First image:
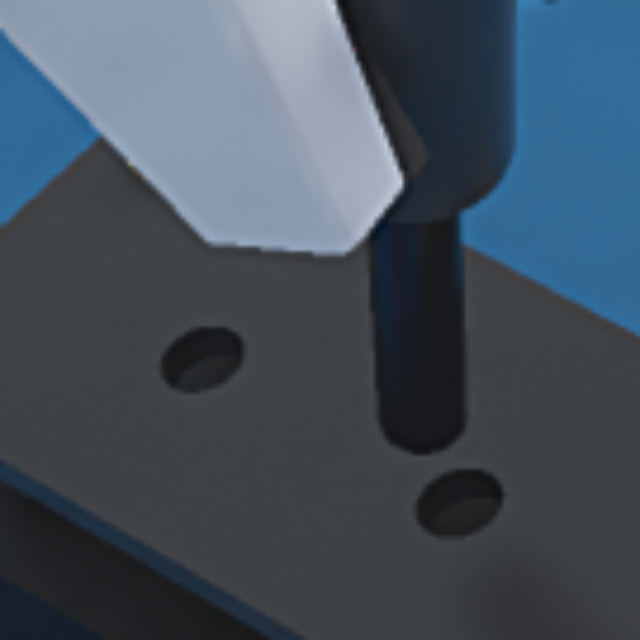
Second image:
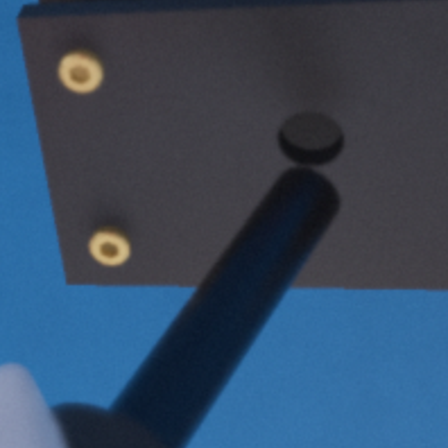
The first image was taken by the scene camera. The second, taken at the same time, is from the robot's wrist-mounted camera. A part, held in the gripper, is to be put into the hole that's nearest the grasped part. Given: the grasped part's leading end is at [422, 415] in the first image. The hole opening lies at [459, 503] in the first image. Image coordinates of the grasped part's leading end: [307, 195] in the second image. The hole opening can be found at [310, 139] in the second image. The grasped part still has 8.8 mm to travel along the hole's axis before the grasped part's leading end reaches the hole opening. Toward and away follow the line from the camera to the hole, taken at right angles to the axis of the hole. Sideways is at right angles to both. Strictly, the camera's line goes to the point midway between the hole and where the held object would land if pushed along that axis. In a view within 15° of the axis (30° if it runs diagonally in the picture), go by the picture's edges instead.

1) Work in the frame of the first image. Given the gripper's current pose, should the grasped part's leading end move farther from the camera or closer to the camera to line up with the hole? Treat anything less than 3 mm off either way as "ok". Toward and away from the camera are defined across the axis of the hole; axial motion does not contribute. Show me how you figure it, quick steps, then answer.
The first image: tip at [422, 415], hole at [459, 503]
The second image: tip at [307, 195], hole at [310, 139]
Let g be the gap along the axis, d the offset away from the first image's camera, and s the offset to the right in the first image
s ≈ 0.1 mm
In the first image it looks 6.1 mm out along the axis: 0.69 g + 0.72 d = 6.1
In the second image it looks 0.1 mm across the axis (right is positive): 0.92 d - 0.39 s = 0.1
Solving: g = 8.7 mm, d = 0.2 mm
Answer: ok
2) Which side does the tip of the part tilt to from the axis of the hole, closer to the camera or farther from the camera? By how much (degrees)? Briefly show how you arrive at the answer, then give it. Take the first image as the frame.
Tip at [422, 415]
30 mm back along its center line: [411, 171]
If it were straight, that would be at [284, 90]
The difference has a component of 100.4 px closer to the camera
At about 11.45 px/mm, that's 100.4 / 11.45 = 8.8 mm
Its tail end leans asin(8.8 / 30) = 17° that way, so its tip points farther from the camera
Answer: Farther, 17°
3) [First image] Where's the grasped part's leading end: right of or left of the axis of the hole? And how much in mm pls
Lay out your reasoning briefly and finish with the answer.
Tip at [422, 415], hole at [459, 503]
Gap along the axis ≈ 8.8 mm
Pushed straight in, it lands at [459, 502]
Its miss has a component of 0.9 px right
Scale that way ≈ 15.29 px/mm
Offset = 0.9 / 15.29 = 0.1 mm
Answer: Right, 0.1 mm
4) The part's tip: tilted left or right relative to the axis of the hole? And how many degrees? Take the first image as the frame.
Left, 10°
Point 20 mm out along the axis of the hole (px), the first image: [372, 300]
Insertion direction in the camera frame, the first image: [0.15, 0.59, 0.79]
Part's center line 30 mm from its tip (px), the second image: [144, 431]
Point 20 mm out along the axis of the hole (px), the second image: [302, 276]
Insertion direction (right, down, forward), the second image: [0.22, -0.48, 0.85]
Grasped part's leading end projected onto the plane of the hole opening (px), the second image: [311, 140]
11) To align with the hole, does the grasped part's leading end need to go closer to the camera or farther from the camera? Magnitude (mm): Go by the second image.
Closer, 0.1 mm
